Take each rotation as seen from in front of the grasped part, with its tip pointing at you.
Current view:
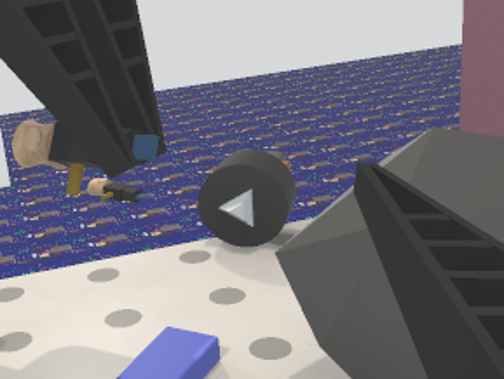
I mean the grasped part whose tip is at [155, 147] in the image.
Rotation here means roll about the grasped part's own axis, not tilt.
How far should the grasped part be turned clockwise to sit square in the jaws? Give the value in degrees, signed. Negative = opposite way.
-30
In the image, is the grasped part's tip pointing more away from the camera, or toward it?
toward
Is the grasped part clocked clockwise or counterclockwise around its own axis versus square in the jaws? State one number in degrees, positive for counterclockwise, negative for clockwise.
-30
